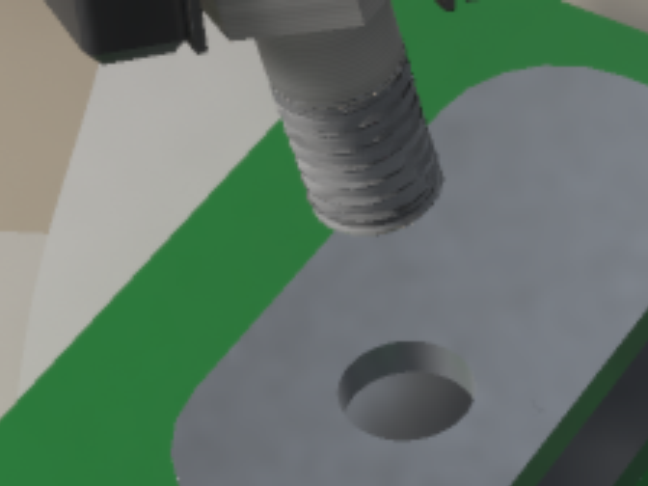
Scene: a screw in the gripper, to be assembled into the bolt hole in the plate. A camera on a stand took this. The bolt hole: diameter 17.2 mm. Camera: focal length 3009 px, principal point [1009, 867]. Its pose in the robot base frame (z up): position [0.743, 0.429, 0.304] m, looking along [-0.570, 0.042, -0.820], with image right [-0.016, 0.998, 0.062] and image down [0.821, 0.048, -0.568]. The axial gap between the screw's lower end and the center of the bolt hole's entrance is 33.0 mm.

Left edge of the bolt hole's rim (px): [337, 398]
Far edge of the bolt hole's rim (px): [399, 341]
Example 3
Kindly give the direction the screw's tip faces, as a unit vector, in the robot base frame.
[0.02, 0.14, -0.99]
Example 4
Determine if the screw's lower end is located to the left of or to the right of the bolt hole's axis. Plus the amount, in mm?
0 mm
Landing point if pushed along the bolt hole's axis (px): [406, 390]
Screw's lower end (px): [377, 193]
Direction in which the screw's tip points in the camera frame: [0.07, 0.58, 0.81]
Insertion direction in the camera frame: [-0.06, 0.57, 0.82]
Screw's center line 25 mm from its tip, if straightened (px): [352, 22]
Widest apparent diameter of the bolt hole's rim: 138 px
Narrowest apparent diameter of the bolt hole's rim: 99 px
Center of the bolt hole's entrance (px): [406, 390]
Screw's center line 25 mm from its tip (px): [322, 19]
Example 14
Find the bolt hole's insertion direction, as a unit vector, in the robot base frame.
[0.00, 0.00, -1.00]
